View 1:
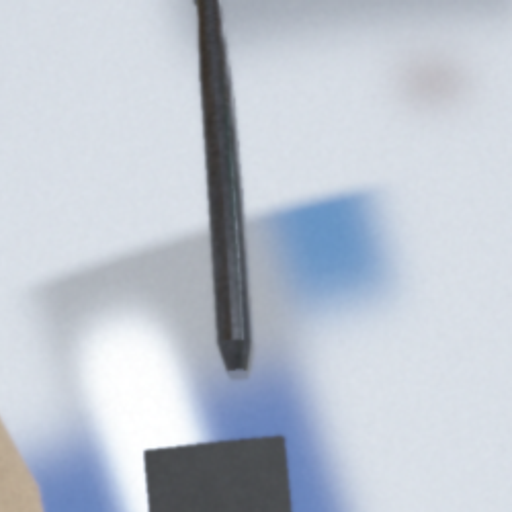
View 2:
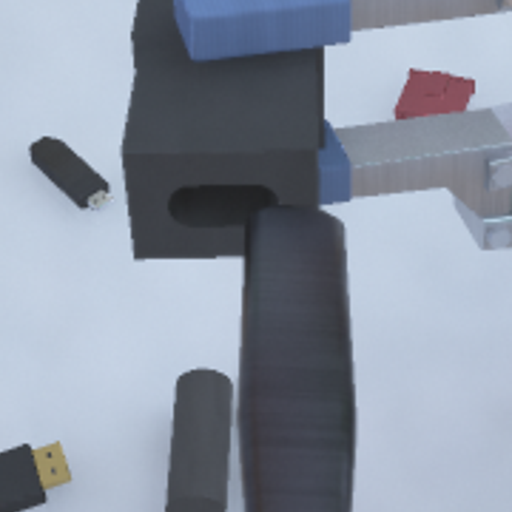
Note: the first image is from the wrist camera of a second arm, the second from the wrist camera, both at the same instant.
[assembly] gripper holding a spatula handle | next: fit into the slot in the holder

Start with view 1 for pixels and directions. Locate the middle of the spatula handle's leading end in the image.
[238, 375]
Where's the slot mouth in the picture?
[213, 448]
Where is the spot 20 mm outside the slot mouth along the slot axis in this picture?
[202, 334]
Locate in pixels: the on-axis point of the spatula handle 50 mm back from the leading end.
[218, 98]
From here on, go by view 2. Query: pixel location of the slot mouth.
[223, 206]
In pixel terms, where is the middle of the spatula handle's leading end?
[295, 214]
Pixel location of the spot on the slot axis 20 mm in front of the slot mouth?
[219, 278]
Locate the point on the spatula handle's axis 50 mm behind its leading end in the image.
[297, 416]
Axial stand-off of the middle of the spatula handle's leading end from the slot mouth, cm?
1.0 cm
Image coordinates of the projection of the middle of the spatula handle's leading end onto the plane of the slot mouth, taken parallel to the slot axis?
[295, 179]
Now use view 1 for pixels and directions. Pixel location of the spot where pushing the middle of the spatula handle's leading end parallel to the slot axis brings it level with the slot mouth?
[244, 440]
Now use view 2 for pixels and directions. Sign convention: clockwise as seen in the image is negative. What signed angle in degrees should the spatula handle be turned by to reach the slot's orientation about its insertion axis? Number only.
6
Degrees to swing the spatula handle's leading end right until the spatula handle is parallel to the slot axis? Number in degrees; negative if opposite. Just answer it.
0
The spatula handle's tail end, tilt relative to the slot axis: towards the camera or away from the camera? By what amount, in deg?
Towards, 3°
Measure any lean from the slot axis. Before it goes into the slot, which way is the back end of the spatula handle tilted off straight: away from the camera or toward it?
The back end is tilted 3° toward the camera.
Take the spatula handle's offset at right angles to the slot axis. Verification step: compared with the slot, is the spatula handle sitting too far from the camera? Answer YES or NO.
NO
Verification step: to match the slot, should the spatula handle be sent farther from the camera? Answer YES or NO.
YES
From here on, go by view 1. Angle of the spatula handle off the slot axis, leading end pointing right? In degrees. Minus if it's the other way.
-3
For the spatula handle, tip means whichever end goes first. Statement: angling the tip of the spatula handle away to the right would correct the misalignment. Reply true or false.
true
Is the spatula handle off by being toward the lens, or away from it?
Toward the lens, 12 mm.
